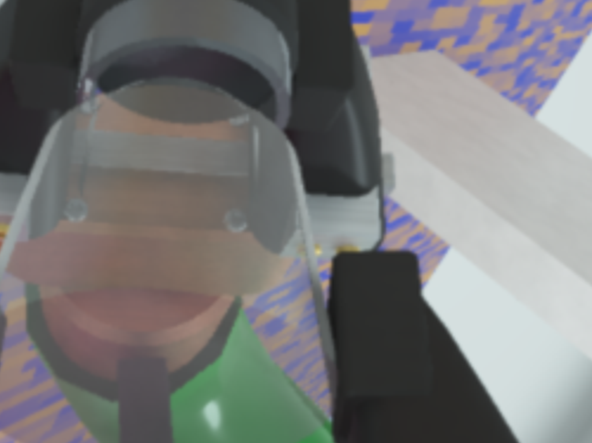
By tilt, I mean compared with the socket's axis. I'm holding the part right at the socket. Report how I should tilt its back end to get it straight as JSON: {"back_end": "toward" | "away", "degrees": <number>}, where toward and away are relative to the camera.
{"back_end": "away", "degrees": 5}
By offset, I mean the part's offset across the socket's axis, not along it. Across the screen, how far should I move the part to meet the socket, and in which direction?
1.2 mm to the right
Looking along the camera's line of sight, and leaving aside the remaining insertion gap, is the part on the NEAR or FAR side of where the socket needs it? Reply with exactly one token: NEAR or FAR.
FAR
